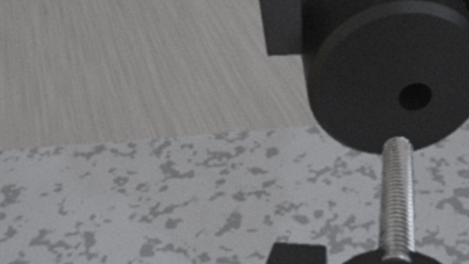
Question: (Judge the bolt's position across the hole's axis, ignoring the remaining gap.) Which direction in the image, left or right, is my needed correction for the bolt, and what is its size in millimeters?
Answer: Right, 6.5 mm
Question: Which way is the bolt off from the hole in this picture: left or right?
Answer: left
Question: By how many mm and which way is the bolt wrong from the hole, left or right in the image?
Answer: 6.5 mm left
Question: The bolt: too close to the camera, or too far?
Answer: Too far
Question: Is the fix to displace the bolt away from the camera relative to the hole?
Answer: No
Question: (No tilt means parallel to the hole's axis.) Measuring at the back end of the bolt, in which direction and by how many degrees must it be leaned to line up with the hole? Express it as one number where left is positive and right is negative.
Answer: -9°
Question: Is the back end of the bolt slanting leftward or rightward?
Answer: It slants leftward.
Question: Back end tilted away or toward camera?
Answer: toward
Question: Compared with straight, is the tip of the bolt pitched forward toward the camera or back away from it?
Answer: The tip is pitched back away from the camera.
